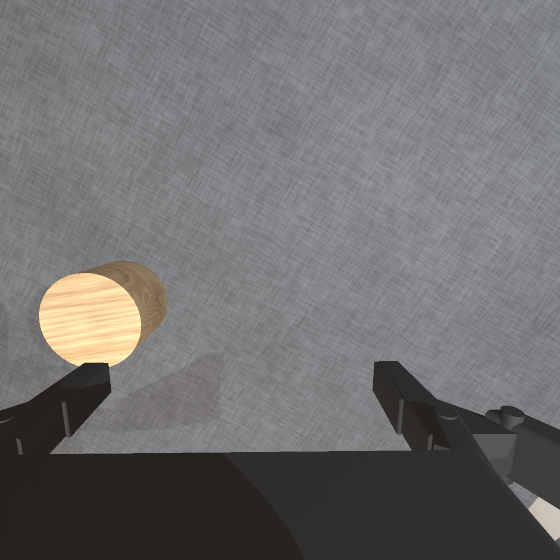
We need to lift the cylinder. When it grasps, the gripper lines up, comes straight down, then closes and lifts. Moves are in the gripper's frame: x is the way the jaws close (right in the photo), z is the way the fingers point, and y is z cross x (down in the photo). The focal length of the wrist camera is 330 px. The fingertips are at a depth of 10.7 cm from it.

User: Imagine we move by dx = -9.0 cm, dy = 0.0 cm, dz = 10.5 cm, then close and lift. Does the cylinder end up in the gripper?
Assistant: Yes
